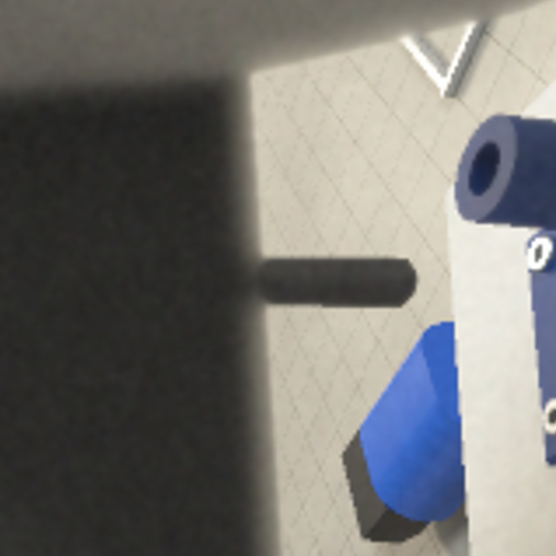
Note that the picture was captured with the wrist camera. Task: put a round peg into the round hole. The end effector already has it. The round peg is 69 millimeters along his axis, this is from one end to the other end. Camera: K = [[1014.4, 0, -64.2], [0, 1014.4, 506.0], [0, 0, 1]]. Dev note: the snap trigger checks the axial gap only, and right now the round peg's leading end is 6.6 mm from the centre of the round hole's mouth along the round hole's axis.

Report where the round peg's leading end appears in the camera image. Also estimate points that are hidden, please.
(409, 283)
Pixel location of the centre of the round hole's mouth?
(483, 169)
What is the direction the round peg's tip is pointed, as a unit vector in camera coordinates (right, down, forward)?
[1.00, 0.01, 0.00]
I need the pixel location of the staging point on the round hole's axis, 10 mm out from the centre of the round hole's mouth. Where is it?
(393, 159)
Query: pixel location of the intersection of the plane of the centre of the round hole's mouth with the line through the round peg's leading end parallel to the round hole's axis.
(469, 288)
